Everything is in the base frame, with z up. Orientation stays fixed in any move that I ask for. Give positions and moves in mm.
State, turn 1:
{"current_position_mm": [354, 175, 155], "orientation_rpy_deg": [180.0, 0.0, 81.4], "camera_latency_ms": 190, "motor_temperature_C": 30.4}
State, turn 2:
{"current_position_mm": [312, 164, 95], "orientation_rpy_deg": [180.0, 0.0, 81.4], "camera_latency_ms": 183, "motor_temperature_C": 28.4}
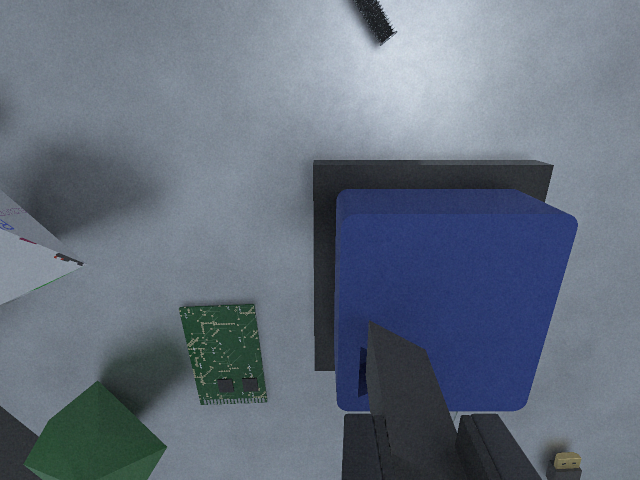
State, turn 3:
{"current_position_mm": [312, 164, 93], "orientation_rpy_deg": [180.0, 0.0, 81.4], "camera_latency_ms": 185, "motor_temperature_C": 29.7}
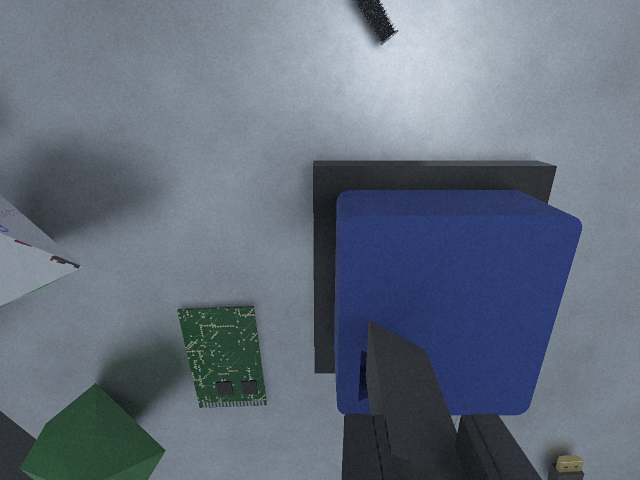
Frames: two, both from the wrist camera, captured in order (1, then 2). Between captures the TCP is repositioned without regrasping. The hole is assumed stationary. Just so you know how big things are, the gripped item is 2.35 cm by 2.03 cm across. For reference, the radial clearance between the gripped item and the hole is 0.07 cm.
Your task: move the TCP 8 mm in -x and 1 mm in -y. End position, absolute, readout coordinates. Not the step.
[304, 163, 93]

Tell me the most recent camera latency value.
185 ms

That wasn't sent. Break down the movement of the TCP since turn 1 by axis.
[-42, -11, -62]

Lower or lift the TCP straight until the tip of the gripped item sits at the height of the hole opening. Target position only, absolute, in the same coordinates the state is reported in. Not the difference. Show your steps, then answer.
Now at [312, 164, 93]
Move by [0, 0, -7]
x: 312 + 0 = 312
y: 164 + 0 = 164
z: 93 - 7 = 86
=> [312, 164, 86]
